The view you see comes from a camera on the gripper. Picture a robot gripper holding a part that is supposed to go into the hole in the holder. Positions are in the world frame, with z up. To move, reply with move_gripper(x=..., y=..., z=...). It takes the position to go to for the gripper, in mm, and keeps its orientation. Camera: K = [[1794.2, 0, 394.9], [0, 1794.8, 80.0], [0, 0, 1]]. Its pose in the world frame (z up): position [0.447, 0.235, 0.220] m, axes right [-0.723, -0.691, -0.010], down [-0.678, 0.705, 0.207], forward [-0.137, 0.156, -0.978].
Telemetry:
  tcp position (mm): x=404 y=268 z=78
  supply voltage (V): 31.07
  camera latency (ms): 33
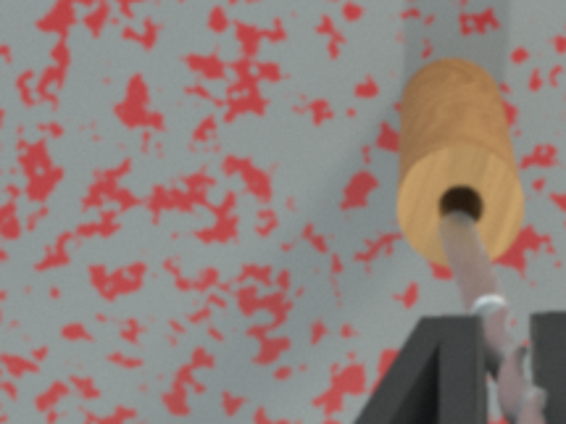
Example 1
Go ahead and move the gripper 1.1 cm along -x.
move_gripper(x=393, y=268, z=78)
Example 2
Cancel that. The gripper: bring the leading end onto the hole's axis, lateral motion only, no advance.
move_gripper(x=405, y=266, z=78)
